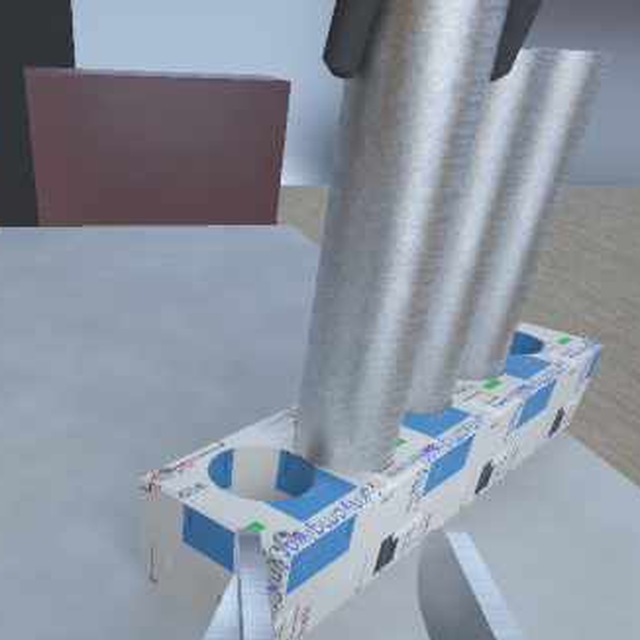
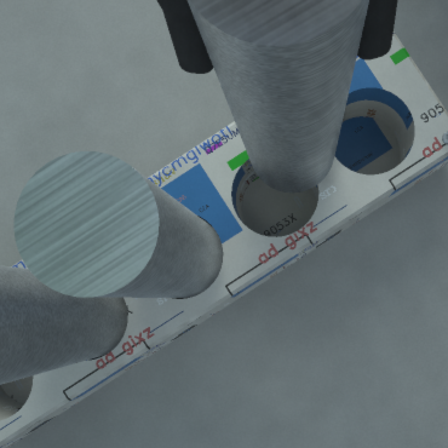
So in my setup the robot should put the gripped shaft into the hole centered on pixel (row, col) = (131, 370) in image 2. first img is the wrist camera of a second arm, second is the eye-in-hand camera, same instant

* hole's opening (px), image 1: [261, 471]
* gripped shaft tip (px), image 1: [343, 447]
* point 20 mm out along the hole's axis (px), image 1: [268, 410]
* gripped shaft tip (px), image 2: [292, 150]
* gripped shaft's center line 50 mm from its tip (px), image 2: [289, 111]
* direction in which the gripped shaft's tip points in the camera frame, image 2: [0.02, 0.02, 1.00]
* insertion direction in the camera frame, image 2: [0.03, 0.02, 1.00]
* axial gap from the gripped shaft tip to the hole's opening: 2 mm
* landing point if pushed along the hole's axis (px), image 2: [292, 151]
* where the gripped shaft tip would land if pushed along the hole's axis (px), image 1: [342, 452]
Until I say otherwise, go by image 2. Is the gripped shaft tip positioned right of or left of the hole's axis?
left
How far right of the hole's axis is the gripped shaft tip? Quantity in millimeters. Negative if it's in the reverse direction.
-29
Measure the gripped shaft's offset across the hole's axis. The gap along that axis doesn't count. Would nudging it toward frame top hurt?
No
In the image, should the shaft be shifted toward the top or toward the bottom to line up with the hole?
Toward the top
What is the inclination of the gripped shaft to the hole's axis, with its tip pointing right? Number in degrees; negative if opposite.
0
